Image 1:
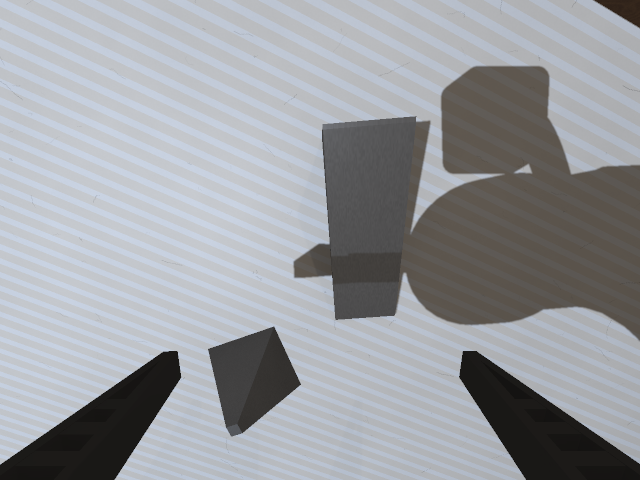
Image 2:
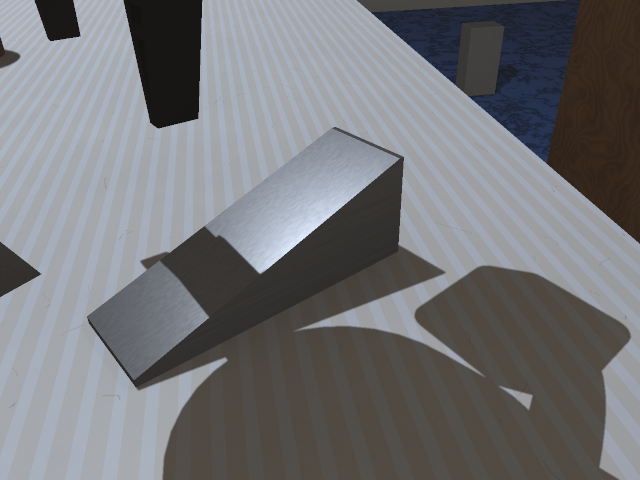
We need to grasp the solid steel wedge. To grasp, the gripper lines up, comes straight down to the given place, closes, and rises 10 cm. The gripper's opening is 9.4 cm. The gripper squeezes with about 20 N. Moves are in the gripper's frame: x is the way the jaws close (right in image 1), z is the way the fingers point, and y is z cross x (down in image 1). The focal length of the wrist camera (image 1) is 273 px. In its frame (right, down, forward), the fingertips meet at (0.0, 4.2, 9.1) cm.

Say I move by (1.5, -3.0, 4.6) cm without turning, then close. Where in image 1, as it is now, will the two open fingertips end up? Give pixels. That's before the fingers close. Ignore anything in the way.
(252, 242) and (451, 242)

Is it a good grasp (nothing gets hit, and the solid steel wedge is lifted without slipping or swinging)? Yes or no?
No

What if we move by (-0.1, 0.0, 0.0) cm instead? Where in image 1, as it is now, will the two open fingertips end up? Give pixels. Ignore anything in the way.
(175, 364) and (456, 364)

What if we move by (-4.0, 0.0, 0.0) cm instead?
(61, 364) and (342, 364)

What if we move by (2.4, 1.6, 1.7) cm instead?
(263, 370) and (493, 370)

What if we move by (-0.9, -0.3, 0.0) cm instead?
(151, 357) and (434, 357)

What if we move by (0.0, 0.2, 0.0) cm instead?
(180, 369) and (459, 369)

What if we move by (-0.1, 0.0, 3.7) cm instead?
(217, 309) and (419, 309)

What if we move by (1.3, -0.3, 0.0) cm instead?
(218, 357) and (501, 357)
